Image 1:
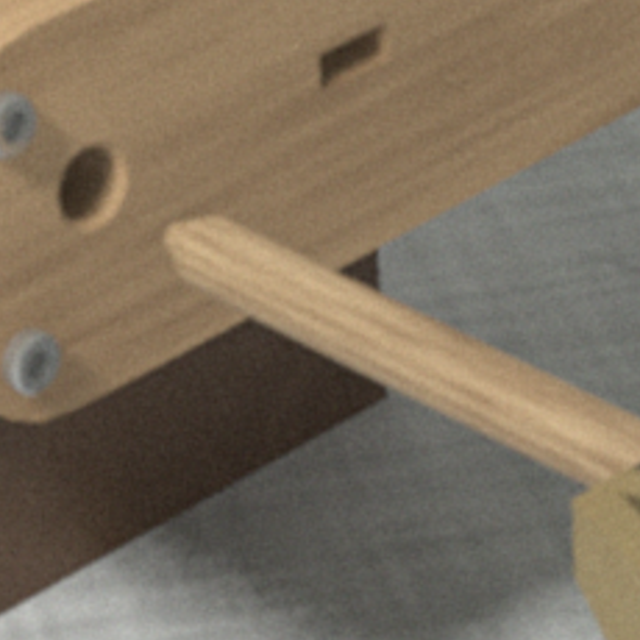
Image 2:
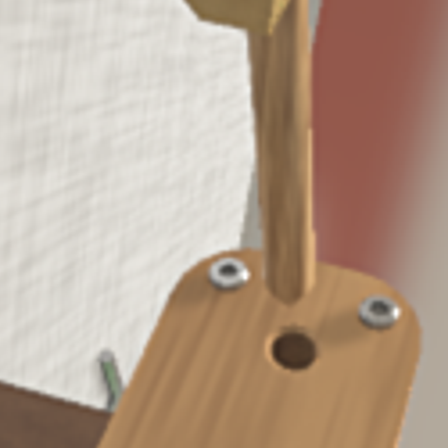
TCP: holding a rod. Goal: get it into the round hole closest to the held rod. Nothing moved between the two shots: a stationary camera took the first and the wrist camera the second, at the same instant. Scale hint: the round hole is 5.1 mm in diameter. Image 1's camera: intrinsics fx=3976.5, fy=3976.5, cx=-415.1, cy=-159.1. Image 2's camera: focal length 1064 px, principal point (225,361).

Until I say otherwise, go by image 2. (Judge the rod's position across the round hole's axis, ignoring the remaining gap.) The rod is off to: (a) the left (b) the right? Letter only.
a

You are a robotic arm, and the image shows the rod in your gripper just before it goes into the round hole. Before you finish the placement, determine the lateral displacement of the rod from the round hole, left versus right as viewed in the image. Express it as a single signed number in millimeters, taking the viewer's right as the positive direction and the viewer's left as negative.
-0.9 mm

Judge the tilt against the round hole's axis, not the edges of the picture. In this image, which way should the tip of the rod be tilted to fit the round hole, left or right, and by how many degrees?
Left, 4 degrees
